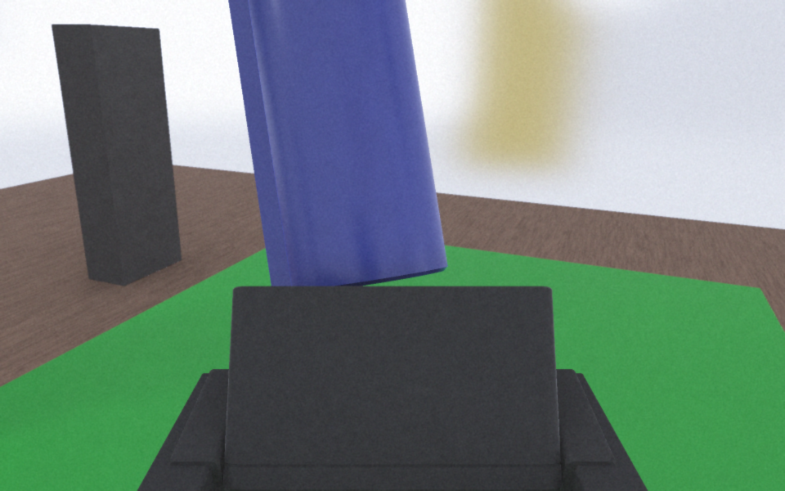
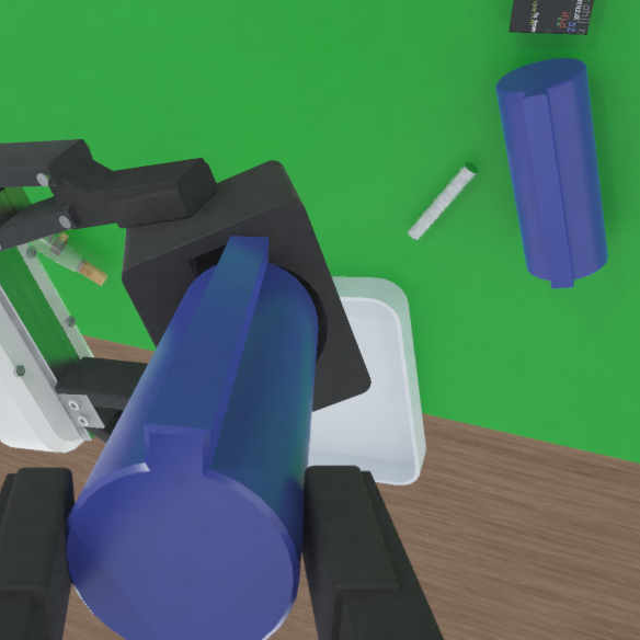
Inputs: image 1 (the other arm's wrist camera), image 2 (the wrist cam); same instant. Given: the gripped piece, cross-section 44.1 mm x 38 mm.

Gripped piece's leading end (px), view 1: [370, 281]
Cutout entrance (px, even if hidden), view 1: [392, 298]
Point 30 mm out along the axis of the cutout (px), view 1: [392, 178]
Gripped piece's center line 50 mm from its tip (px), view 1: [339, 79]
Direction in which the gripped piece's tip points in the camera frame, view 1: [0.15, 0.99, -0.02]
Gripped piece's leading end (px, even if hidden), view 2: [247, 324]
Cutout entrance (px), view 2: [251, 333]
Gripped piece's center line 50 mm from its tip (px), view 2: [222, 412]
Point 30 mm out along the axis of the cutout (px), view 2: [263, 390]
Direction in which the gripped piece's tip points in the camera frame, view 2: [0.19, -0.37, 0.91]
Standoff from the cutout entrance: 4.2 mm
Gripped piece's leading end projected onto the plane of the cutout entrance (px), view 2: [246, 317]
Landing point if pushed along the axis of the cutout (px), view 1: [370, 299]
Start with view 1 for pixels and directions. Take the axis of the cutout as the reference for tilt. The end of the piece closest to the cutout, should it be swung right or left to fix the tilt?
It should be swung left.
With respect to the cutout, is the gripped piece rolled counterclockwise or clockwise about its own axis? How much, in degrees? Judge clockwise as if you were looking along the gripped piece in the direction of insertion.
Clockwise, 23°
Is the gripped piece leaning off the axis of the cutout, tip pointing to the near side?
No
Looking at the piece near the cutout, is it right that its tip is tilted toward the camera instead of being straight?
No
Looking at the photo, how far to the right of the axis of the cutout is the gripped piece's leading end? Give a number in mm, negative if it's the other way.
-5.3
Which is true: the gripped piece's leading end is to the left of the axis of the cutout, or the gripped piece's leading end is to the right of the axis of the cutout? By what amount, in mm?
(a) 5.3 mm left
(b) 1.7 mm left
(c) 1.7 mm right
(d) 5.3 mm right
a
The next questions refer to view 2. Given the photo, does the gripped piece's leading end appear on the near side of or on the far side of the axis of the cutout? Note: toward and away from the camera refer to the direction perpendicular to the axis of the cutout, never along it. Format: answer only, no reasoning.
Near side
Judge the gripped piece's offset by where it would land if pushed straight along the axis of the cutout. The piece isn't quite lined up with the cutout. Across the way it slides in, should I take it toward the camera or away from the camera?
away
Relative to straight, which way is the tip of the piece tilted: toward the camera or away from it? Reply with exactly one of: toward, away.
away
